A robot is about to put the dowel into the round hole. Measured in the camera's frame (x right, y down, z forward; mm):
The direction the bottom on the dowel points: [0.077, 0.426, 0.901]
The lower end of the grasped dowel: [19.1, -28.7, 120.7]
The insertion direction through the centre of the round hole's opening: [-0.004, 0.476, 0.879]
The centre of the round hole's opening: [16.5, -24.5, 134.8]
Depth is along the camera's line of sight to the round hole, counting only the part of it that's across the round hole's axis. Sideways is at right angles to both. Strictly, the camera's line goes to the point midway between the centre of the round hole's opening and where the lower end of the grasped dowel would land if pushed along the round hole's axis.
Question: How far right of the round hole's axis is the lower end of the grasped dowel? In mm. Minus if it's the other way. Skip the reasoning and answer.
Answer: 3.1
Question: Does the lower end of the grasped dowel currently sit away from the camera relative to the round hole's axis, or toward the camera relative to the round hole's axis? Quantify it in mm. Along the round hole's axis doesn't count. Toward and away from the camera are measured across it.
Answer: Toward, 2.4 mm
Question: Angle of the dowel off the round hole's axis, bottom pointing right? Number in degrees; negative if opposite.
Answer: 4
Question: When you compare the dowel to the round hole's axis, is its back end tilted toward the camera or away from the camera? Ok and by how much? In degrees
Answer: Toward, 4°
